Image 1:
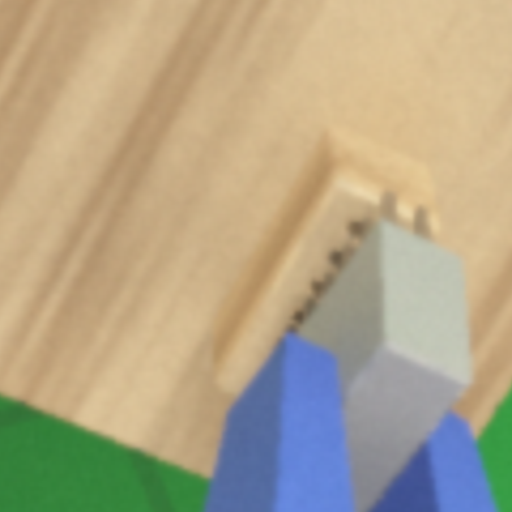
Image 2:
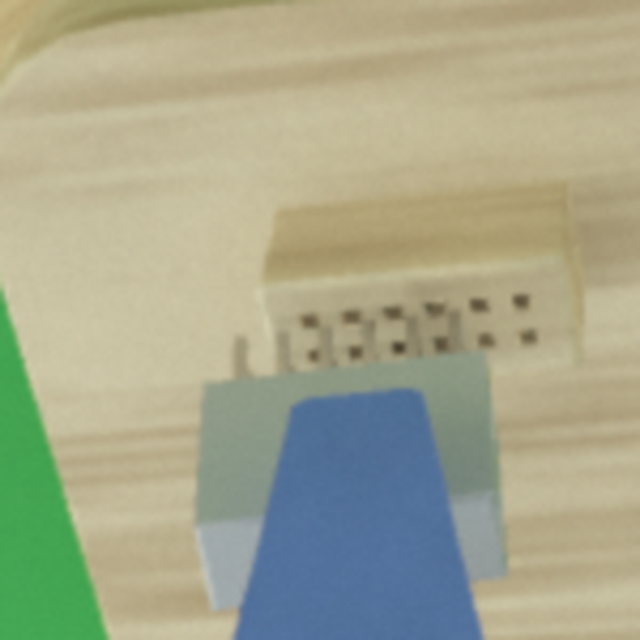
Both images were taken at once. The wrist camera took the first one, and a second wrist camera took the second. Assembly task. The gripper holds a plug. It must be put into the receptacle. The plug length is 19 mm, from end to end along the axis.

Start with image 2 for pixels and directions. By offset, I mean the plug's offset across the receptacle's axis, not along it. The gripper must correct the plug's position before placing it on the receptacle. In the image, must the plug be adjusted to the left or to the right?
To the right

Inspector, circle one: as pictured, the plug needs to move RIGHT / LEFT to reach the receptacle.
Right

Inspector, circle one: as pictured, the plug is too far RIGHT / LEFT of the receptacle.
Left

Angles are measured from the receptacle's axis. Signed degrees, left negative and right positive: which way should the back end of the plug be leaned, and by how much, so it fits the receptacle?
-5.8°

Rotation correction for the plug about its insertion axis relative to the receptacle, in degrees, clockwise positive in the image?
-2.4

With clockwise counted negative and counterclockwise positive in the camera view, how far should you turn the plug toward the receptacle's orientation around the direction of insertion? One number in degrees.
+2.4°

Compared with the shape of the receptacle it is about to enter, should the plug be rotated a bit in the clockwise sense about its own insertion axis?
No

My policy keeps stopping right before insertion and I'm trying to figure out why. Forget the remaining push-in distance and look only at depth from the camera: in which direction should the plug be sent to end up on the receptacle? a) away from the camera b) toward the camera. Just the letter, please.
b
